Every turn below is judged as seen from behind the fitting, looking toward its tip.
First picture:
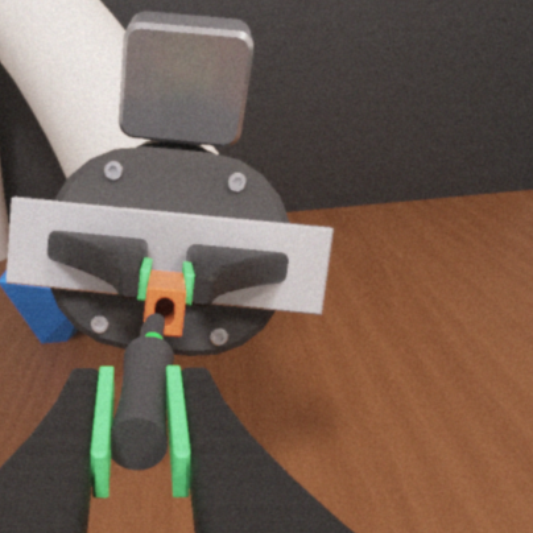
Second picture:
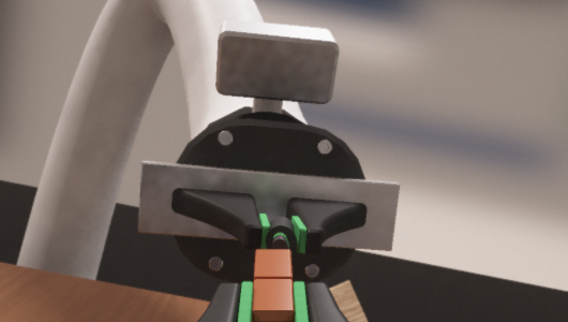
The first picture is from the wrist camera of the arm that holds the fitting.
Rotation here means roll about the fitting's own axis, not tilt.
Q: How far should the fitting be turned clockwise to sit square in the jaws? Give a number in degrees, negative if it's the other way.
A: -26.8
